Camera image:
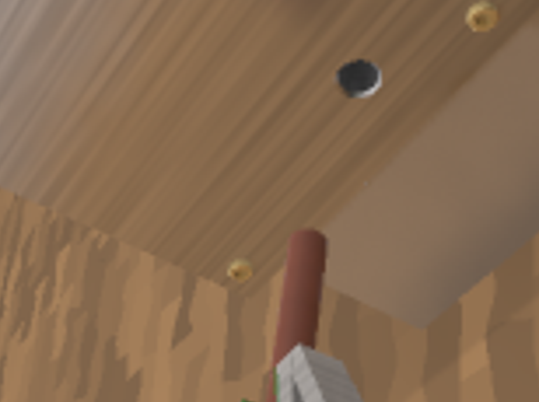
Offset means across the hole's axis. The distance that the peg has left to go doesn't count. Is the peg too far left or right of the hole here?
left
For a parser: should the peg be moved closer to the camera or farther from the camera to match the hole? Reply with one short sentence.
It should be moved closer to the camera.
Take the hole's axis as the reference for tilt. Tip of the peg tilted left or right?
Right
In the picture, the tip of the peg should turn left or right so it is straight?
left
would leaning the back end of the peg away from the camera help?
no
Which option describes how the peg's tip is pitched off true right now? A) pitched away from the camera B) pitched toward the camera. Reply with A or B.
B
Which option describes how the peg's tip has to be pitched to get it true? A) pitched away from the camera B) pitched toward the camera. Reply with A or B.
A
